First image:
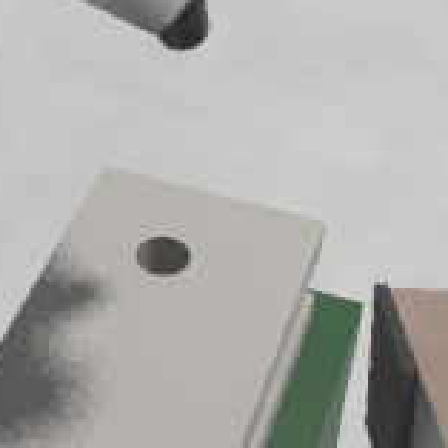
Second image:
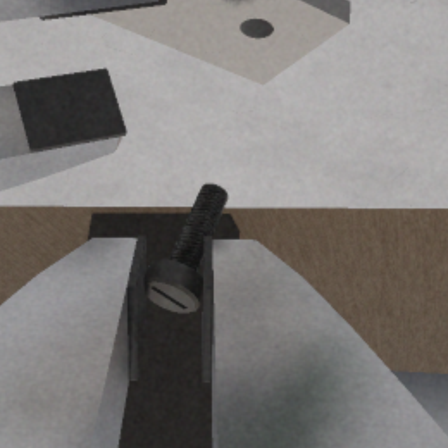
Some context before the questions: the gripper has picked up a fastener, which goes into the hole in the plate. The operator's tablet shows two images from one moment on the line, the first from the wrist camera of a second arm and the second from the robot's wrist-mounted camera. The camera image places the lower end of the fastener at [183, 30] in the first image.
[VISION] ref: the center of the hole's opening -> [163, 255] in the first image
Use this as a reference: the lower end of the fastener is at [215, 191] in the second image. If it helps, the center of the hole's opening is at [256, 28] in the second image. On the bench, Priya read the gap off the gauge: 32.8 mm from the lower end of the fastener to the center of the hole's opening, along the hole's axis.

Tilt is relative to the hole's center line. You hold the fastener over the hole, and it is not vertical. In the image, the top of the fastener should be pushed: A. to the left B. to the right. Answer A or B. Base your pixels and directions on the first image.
B
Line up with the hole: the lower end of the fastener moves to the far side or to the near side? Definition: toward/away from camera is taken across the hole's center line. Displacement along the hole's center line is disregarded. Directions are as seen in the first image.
far side
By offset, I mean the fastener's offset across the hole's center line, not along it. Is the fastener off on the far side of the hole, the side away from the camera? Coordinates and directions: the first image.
No
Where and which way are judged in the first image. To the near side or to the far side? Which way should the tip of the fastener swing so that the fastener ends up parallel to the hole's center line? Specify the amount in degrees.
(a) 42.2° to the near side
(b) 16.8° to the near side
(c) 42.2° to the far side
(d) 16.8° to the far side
b
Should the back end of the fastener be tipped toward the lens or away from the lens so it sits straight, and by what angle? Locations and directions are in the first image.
Away from the lens, 16.8°
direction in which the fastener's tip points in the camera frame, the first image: [0.08, 0.51, 0.86]
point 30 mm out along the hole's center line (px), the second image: [242, 179]
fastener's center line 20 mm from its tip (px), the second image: [171, 292]
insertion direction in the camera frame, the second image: [0.10, -0.92, 0.37]
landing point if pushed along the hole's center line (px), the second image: [232, 26]
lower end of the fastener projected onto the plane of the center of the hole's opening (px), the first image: [170, 283]
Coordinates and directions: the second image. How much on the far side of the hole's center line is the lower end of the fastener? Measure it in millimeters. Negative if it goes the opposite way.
-0.1
